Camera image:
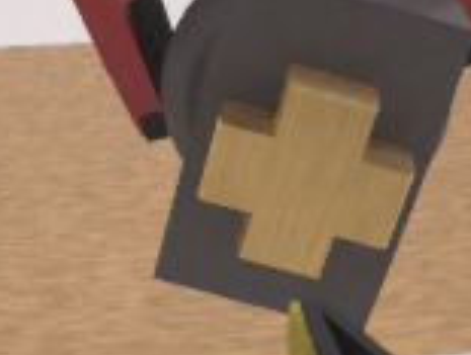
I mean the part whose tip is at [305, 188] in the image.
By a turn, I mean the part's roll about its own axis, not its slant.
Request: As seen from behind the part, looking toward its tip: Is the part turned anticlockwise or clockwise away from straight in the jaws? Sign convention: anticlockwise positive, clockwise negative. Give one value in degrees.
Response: 32
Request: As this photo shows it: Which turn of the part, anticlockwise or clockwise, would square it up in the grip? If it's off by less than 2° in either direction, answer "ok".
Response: anticlockwise
